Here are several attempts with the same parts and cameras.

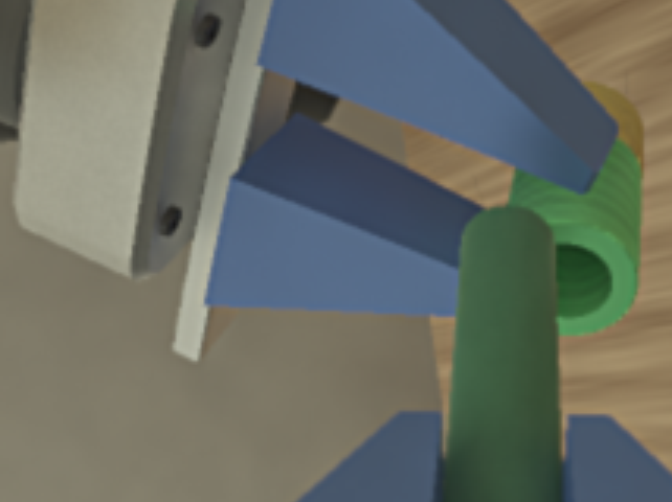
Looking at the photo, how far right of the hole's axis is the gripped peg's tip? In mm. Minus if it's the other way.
-8.7

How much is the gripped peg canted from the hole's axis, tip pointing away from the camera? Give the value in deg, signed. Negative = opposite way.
3

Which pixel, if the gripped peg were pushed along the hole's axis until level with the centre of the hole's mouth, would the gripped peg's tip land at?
x=511, y=224

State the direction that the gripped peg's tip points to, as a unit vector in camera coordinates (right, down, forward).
[0.00, -0.69, 0.72]

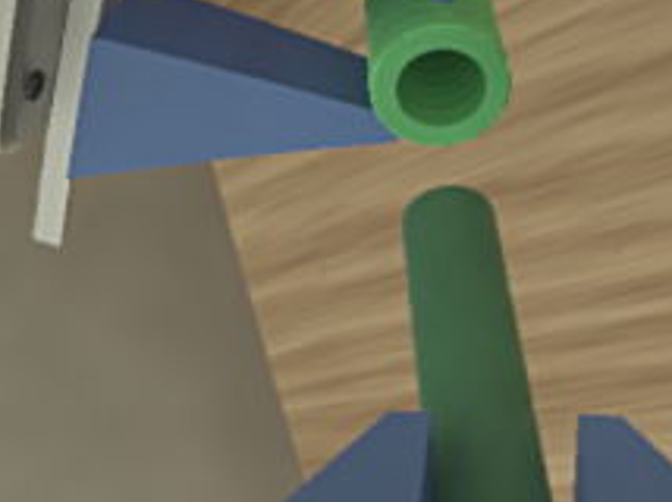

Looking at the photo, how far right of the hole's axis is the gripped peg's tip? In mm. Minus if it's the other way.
-1.9

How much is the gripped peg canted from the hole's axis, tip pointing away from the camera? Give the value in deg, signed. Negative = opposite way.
0

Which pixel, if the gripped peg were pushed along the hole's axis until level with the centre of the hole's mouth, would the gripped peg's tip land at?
x=434, y=128

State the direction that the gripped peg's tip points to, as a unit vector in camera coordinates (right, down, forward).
[-0.13, -0.74, 0.66]

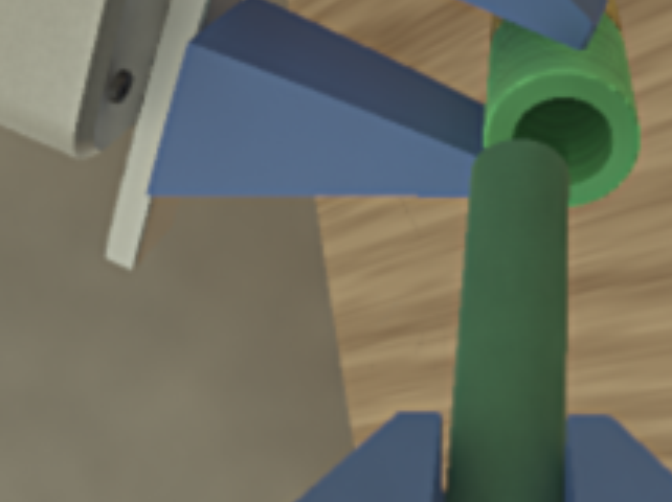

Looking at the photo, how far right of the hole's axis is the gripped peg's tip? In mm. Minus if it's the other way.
-5.7

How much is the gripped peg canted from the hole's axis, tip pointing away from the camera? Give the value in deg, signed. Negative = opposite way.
-15

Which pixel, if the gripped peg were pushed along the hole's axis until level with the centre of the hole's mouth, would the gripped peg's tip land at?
x=520, y=155

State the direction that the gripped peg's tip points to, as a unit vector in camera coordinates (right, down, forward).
[0.03, -0.85, 0.52]

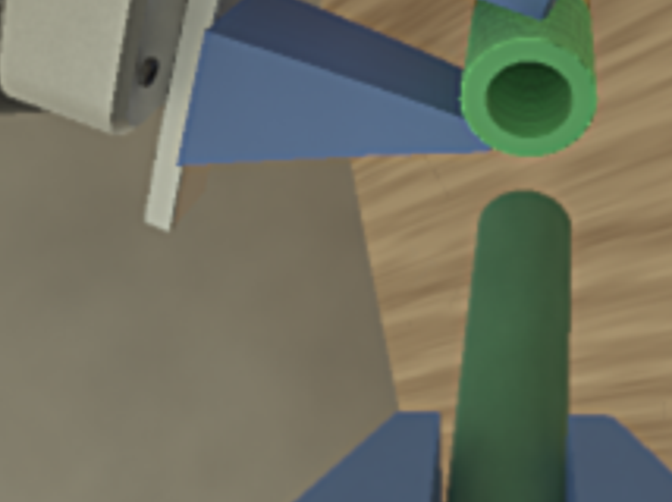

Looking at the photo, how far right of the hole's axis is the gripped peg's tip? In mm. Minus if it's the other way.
0.0

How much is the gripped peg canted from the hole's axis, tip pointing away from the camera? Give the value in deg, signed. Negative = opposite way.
-2

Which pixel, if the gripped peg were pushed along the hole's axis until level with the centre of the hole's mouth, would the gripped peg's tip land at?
x=528, y=125

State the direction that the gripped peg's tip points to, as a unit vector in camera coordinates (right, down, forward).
[0.04, -0.73, 0.68]

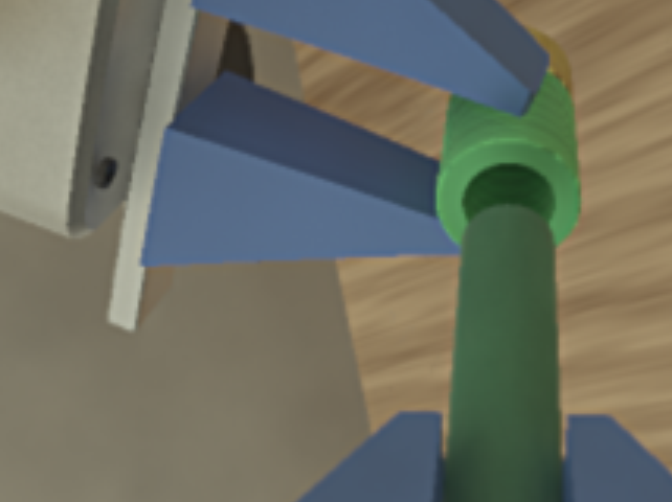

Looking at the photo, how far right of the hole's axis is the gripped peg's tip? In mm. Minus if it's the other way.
0.0

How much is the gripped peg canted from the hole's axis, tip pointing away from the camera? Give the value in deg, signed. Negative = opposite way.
0

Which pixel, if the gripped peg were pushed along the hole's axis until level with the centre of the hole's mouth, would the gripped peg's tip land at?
x=508, y=203

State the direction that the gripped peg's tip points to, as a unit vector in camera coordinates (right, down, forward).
[0.00, -0.69, 0.72]

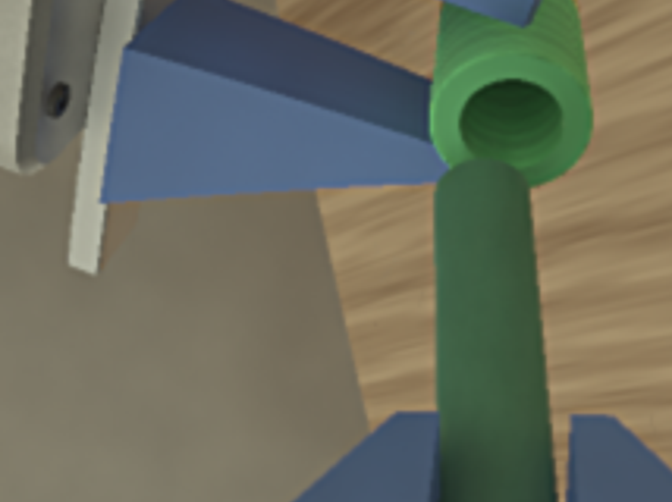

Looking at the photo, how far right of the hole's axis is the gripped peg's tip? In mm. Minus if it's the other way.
-3.8

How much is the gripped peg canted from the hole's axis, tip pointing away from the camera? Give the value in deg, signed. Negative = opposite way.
-7

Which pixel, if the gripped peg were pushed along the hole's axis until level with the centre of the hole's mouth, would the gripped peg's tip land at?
x=482, y=192

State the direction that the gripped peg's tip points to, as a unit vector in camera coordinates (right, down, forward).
[-0.06, -0.81, 0.59]
